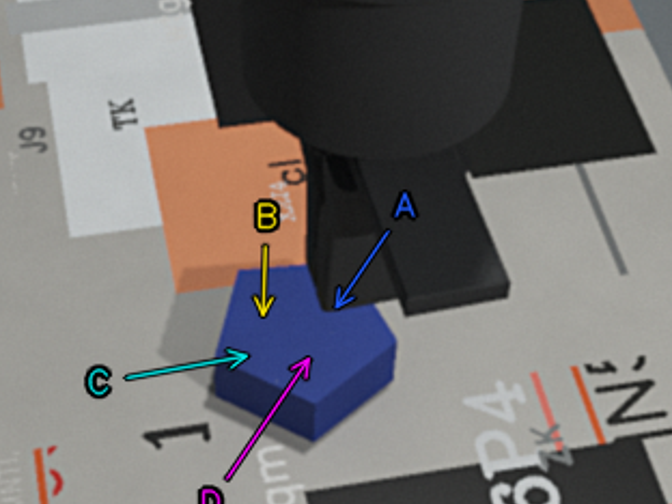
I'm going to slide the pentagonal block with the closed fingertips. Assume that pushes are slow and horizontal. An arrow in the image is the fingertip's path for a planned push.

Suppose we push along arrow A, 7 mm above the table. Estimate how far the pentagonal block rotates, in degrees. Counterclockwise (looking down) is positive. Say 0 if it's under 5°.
0
